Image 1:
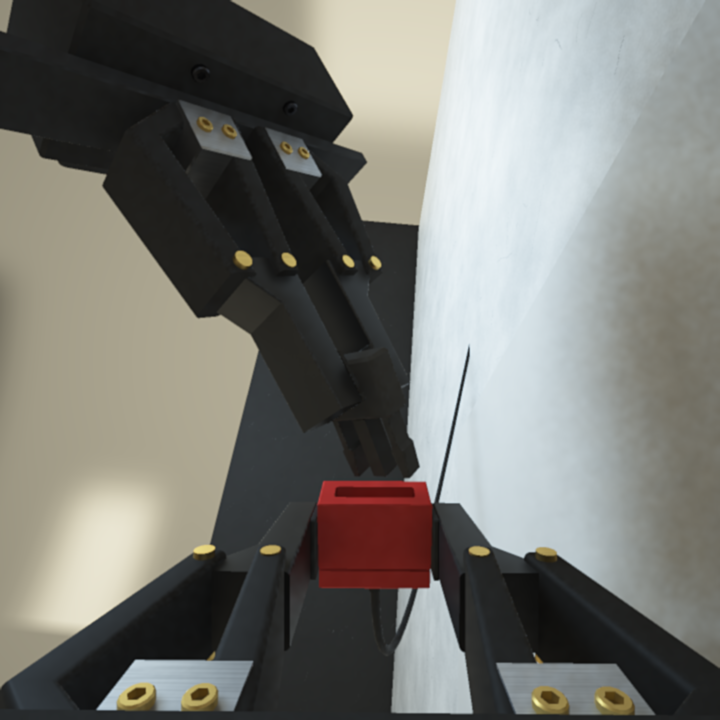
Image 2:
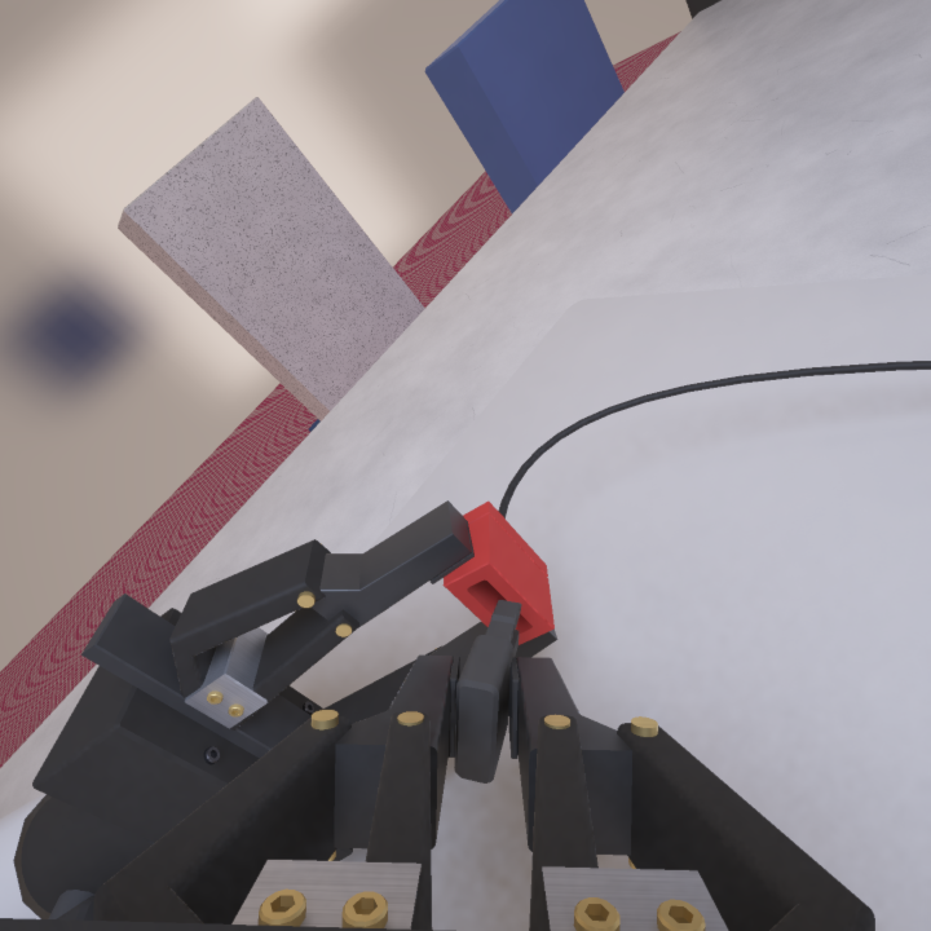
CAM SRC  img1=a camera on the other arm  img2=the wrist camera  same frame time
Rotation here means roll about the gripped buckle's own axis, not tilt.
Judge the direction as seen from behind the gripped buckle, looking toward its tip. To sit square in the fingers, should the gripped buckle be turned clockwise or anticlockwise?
Anticlockwise
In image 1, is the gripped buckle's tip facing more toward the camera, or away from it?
Away
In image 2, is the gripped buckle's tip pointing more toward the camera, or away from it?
Away
